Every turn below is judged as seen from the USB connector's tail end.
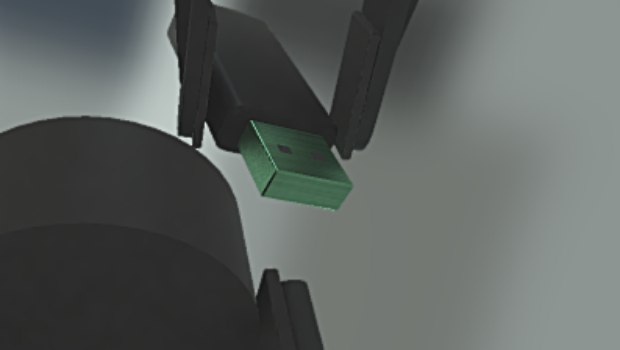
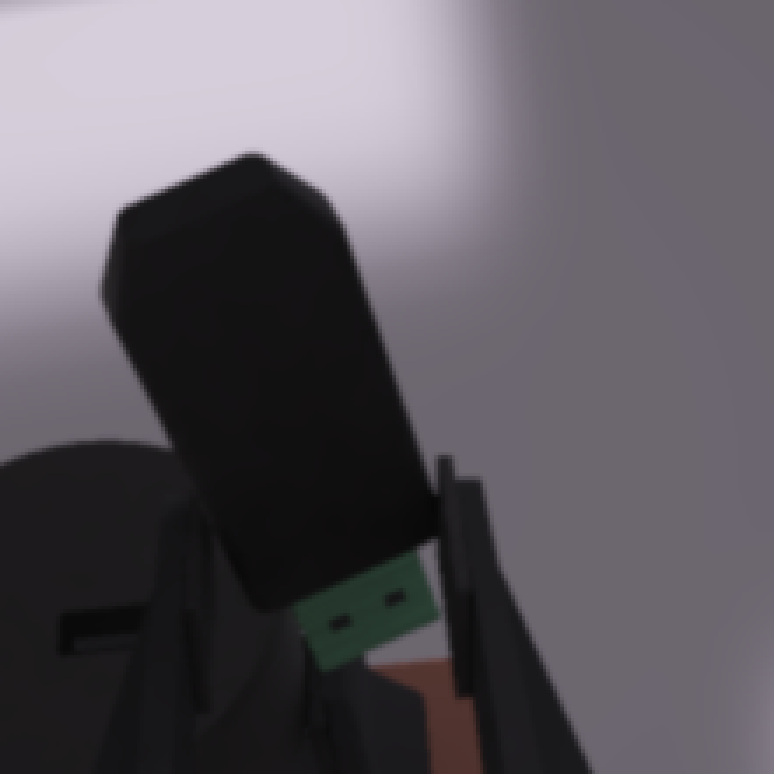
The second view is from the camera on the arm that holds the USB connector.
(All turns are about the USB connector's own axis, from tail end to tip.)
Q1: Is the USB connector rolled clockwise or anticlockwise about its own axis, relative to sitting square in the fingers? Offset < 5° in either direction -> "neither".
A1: Anticlockwise
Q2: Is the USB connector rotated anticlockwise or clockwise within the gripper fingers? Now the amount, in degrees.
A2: Anticlockwise, 16.6°
